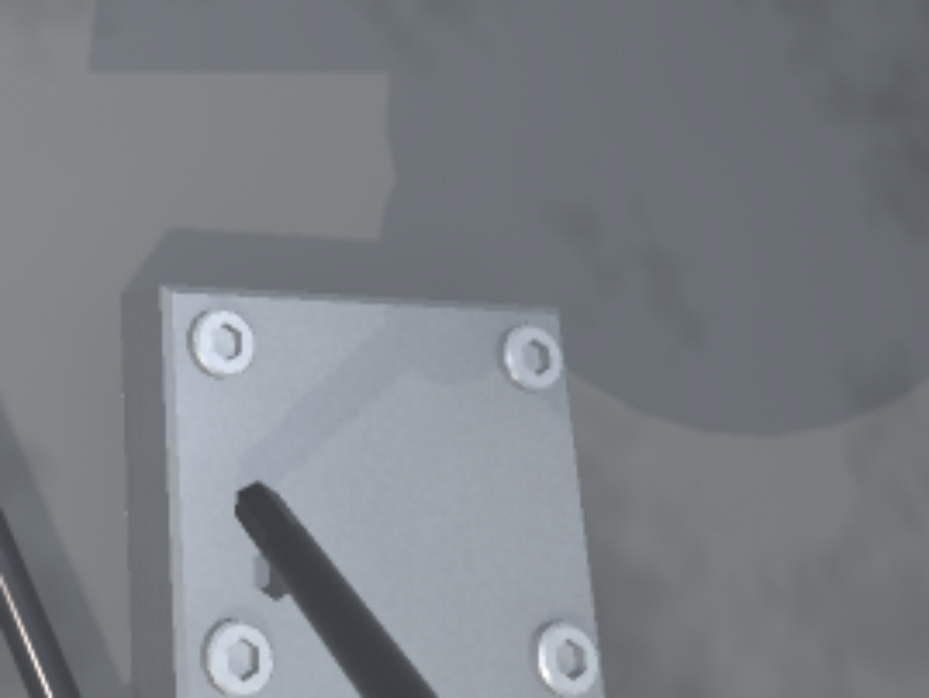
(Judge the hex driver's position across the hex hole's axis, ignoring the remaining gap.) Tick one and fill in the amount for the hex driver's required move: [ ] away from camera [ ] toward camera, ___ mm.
Away from camera, 4 mm

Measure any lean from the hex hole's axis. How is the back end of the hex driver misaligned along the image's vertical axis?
Tilted down

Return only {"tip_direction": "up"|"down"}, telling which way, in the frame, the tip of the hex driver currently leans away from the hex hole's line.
{"tip_direction": "up"}

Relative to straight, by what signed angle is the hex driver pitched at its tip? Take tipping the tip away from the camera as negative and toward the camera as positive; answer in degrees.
-9.8°

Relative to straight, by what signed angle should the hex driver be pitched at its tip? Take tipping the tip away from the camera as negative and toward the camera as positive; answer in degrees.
+9.8°

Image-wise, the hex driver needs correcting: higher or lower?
Lower

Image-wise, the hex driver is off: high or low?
High

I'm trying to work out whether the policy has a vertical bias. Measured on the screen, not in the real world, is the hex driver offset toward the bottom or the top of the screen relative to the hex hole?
Top
